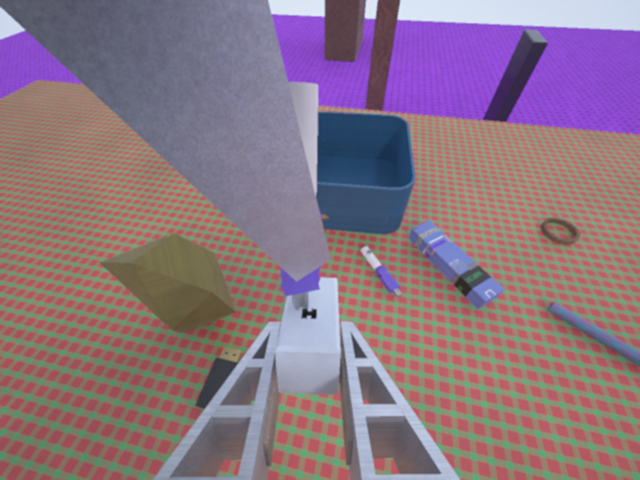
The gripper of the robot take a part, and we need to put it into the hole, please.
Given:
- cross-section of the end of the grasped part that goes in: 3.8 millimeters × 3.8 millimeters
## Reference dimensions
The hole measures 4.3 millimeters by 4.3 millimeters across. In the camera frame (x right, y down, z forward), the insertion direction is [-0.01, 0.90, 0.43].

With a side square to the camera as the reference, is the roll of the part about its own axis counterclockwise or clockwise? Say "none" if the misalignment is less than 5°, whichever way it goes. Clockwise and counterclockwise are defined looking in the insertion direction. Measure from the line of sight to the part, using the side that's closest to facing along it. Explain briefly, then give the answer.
Across its tip, its midline runs from (293, 307) to (306, 304)
Square to the camera, that would run from (293, 305) to (306, 305)
So it's rolled about 17° counterclockwise
Answer: Counterclockwise

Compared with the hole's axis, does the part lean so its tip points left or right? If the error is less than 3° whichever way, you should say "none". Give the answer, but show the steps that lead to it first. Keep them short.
Tip at (300, 305)
50 mm back along its center line: (298, 119)
If it were straight, that would be at (295, 119)
The difference has a component of 2.8 px right
At about 4.63 px/mm, that's 2.8 / 4.63 = 0.6 mm
Its rear end leans asin(0.6 / 50) = 1° that way, so its tip points left
Answer: none

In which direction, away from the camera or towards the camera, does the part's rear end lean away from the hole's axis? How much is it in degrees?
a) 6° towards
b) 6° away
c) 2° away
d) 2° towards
c

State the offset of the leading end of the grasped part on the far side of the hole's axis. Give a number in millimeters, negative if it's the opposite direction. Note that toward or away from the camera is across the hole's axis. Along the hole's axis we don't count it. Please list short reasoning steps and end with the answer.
Tip at (300, 305), hole at (309, 313)
Gap along the axis ≈ 0.2 mm
Pushed straight in, it lands at (300, 306)
Its miss has a component of 7.5 px away from the camera
Scale that way ≈ 2.3 px/mm
Offset = 7.5 / 2.3 = 3.3 mm
Answer: 3.3

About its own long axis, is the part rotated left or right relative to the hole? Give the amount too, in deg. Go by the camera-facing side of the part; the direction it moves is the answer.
Right, 22°

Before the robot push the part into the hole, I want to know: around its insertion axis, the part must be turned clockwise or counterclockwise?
Clockwise
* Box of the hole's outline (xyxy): [301, 308, 317, 319]
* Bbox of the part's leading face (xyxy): [292, 301, 307, 310]
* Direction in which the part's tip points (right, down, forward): [-0.02, 0.92, 0.40]
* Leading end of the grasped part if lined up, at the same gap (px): (309, 312)
